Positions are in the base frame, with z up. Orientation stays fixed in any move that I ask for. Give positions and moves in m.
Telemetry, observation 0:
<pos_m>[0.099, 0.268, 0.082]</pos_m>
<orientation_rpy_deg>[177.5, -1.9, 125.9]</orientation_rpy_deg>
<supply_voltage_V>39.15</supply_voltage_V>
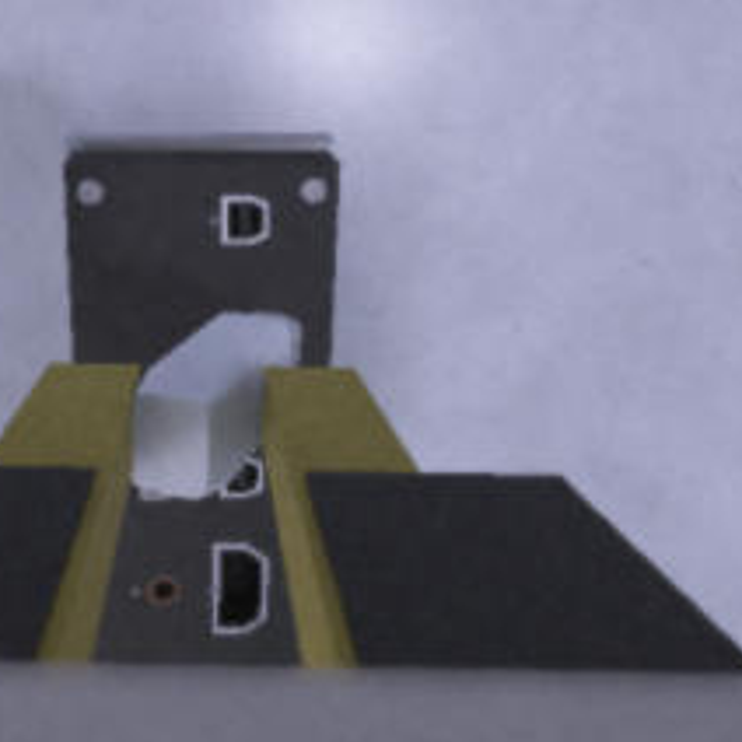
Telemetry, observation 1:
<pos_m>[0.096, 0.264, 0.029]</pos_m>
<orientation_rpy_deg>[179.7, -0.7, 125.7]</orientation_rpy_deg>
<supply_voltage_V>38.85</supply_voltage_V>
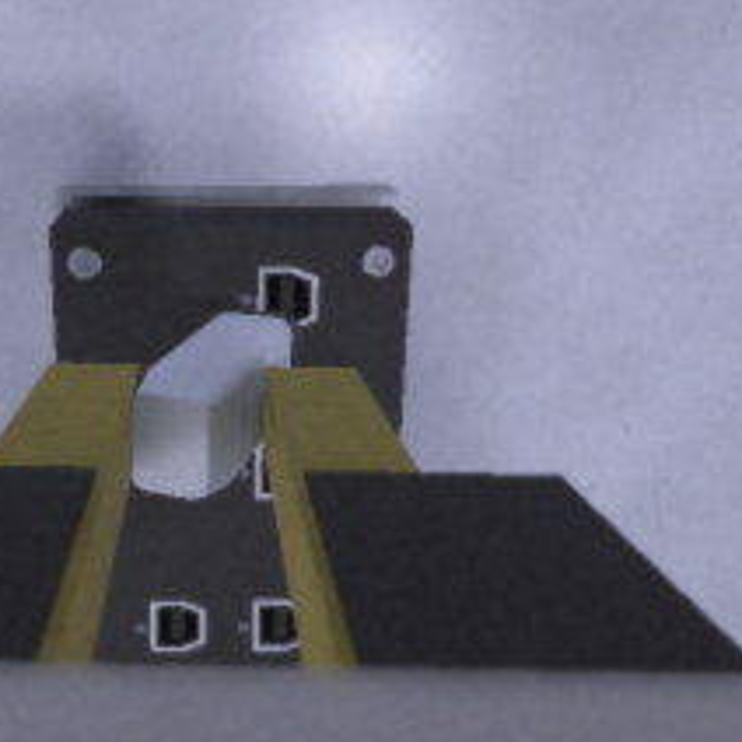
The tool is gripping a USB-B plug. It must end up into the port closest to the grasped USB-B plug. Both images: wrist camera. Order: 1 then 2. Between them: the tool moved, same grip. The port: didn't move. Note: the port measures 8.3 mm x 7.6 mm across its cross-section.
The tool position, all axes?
[0.096, 0.264, 0.029]
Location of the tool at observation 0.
[0.099, 0.268, 0.082]
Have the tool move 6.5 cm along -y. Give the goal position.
[0.096, 0.199, 0.029]
